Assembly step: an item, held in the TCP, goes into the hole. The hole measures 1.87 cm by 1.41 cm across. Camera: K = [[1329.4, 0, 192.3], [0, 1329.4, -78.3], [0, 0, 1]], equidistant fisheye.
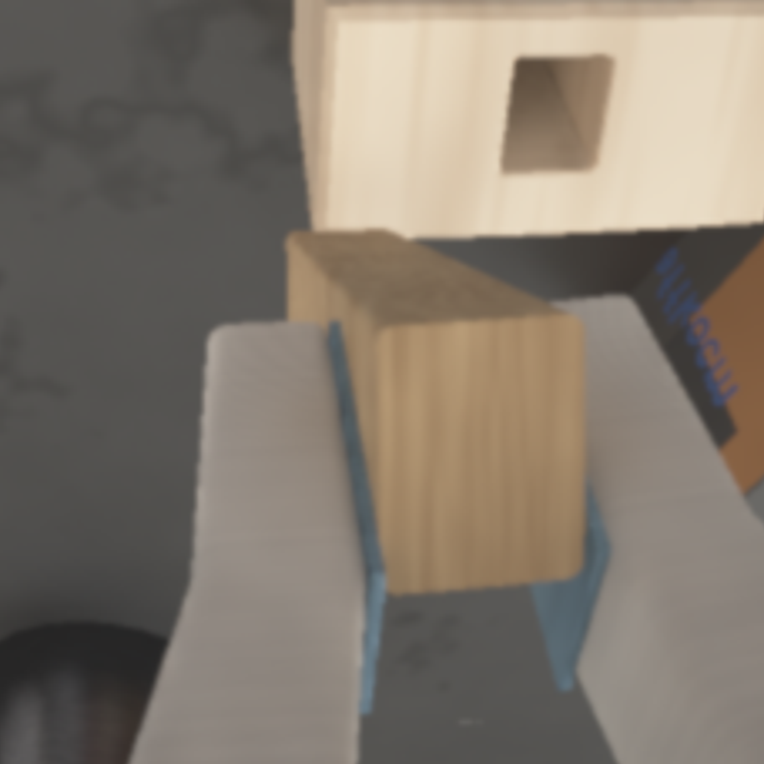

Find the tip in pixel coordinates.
(341, 299)
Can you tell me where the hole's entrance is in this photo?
(555, 116)
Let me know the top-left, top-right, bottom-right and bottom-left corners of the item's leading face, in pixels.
(286, 231), (392, 227), (395, 366), (290, 371)
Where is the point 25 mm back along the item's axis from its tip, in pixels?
(365, 326)
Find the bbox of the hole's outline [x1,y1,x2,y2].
[498, 55, 614, 174]
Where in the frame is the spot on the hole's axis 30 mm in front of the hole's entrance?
(612, 251)
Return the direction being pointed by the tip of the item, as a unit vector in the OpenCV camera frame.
[0.00, 0.16, 0.99]
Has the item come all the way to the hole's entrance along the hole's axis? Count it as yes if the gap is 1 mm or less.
No
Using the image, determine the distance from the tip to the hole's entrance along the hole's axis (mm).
16
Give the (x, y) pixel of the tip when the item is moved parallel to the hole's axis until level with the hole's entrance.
(332, 227)
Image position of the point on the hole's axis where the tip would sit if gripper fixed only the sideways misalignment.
(583, 182)
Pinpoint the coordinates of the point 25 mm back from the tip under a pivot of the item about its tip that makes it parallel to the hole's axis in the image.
(359, 436)
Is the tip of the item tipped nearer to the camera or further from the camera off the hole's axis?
Further
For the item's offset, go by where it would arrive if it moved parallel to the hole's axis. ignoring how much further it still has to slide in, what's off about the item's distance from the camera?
it's too far
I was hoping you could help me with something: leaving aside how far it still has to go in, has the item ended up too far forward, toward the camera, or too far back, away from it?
back
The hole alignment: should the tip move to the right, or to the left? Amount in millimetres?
34 mm right
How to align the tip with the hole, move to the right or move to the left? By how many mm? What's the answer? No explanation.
34 mm right
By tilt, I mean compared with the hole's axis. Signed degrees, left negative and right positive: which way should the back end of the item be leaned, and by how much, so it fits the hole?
-10°
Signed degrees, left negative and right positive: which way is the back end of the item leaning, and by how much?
+10°
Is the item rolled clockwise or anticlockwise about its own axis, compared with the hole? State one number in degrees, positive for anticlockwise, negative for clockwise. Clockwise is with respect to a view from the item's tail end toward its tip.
1
